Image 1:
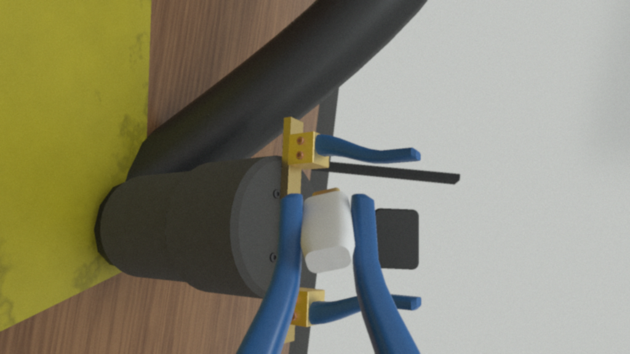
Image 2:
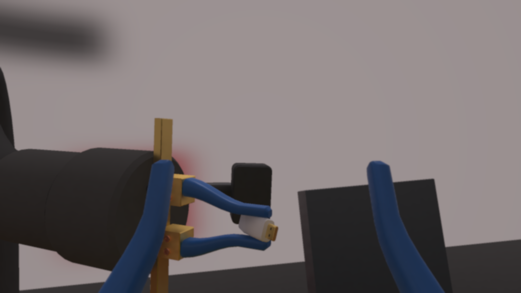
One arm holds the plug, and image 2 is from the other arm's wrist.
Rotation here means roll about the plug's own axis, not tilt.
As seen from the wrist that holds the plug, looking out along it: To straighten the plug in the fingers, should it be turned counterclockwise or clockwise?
Clockwise
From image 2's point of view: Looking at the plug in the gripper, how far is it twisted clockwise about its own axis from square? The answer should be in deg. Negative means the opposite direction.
15
